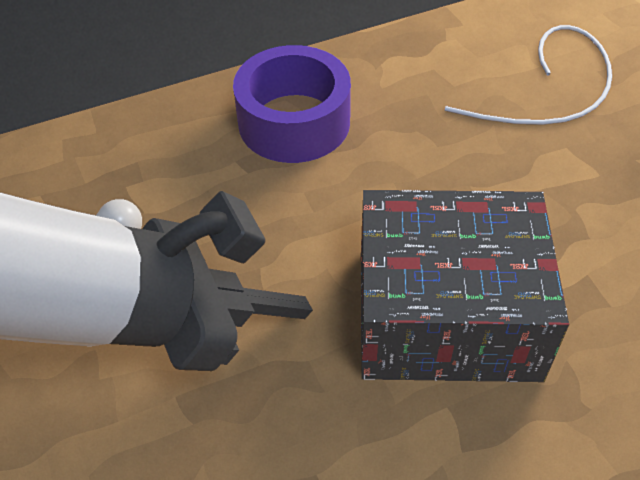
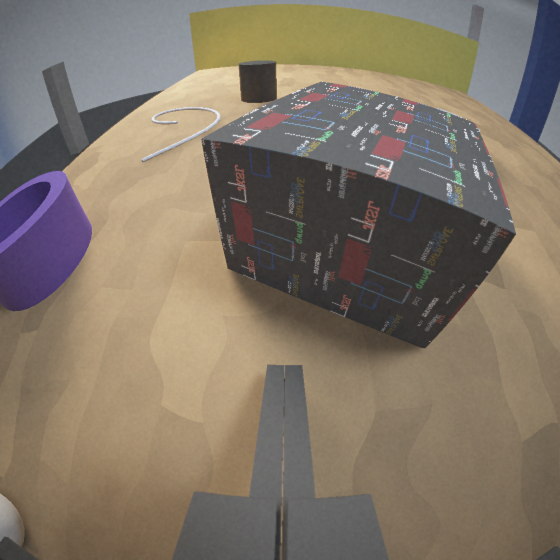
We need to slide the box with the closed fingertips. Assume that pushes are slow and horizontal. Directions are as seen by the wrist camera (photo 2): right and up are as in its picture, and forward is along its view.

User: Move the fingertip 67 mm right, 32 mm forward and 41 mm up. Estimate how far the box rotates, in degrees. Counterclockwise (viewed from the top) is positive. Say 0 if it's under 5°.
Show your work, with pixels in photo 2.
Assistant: The push goes from (284, 374) to (405, 275).
In photo 2, it goes mostly right.
The center of mass is at (370, 180). Projected to the push's height, it's at (360, 224).
The push's line passes below the center of mass.
Pushing right, below the center of mass, turns it counterclockwise.
Answer: 21

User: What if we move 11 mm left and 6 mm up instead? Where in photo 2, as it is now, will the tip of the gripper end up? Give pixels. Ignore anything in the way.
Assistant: (257, 359)

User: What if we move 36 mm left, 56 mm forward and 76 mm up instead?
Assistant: (225, 219)

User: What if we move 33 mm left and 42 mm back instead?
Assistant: (169, 417)
